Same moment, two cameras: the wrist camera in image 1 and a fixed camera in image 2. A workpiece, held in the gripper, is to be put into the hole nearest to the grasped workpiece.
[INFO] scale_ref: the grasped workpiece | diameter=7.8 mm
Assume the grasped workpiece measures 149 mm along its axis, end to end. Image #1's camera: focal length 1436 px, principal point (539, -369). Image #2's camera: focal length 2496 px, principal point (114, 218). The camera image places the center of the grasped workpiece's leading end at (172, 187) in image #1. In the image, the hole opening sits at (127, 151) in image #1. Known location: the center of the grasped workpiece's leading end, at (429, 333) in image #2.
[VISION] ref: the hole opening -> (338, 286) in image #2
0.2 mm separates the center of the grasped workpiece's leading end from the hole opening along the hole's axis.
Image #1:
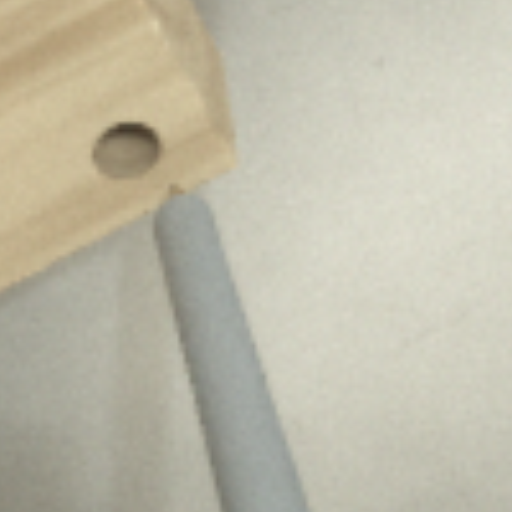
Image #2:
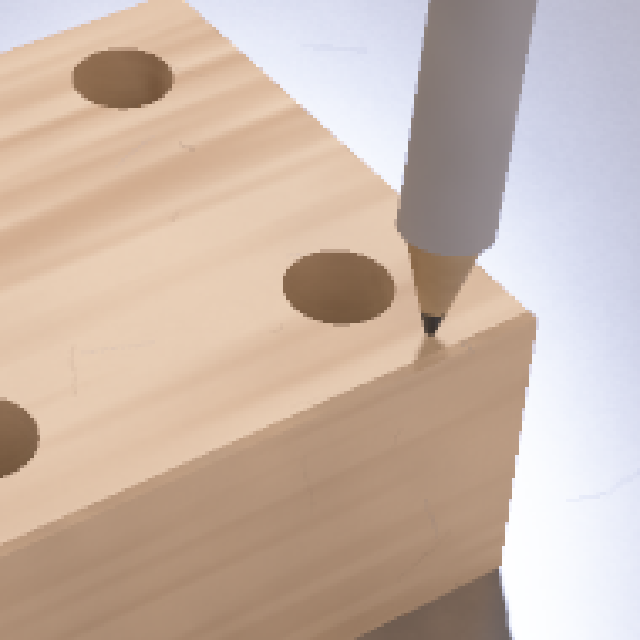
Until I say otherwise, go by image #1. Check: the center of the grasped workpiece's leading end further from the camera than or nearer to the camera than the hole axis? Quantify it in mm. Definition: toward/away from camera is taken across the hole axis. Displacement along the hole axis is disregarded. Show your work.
Image #1: leading end at (172, 187), hole at (127, 151)
Image #2: leading end at (429, 333), hole at (338, 286)
Let g be the gap along the axis, d the offset away from image #1's camera, and s the offset to the right in image #1
s ≈ 5.8 mm
In image #1 it looks 5.6 mm out along the axis: 0.56 g + 0.83 d - 0.02 s = 5.6
In image #2 it looks -3.1 mm out along the axis: 0.75 g - 0.63 d + 0.18 s = -3.1
Solving: g = 0.2 mm, d = 6.8 mm
Answer: further, 6.8 mm

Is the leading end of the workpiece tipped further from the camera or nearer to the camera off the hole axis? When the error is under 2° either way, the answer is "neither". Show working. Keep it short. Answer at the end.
If it were straight, the workpiece would be seen about 35° from end-on
It's seen about 28° from end-on
Its tail end leans 35 - 28 = 7° nearer to the camera, so its leading end points further from the camera
Answer: further

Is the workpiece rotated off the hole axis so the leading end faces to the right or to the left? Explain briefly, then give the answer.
Leading end at (172, 187)
50 mm back along its center line: (234, 403)
If it were straight, that would be at (196, 469)
The difference has a component of 42.1 px to the right
At about 9.62 px/mm, that's 42.1 / 9.62 = 4.4 mm
Its tail end leans asin(4.4 / 50) = 5° that way, so its leading end points to the left
Answer: left
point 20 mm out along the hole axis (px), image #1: (130, 244)
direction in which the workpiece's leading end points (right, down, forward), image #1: [-0.37, -0.11, 0.92]
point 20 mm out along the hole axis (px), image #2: (354, 88)
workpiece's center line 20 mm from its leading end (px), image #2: (465, 111)
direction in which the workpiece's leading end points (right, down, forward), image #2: [-0.07, 0.85, 0.51]
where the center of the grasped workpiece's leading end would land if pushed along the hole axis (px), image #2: (429, 335)
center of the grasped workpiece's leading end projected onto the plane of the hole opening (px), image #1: (172, 186)
